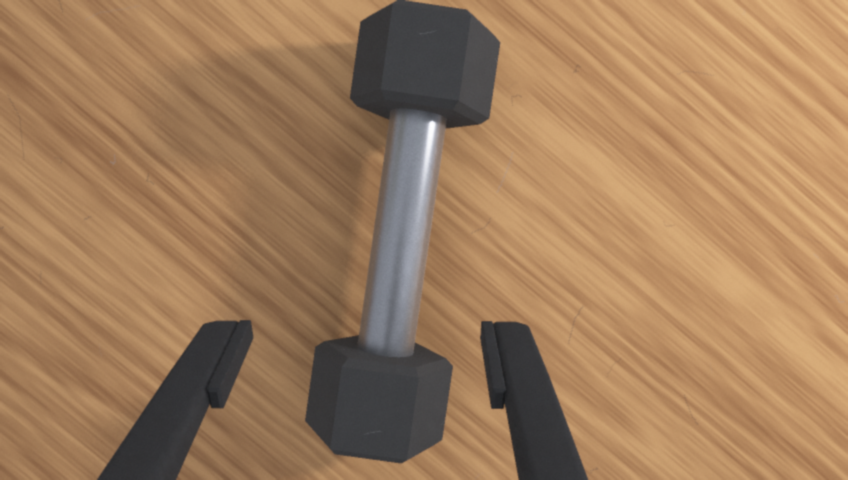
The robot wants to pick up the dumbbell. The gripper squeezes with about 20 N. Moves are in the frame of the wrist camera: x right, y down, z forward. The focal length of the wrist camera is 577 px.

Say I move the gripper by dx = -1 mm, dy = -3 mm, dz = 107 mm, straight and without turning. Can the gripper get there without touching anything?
Yes
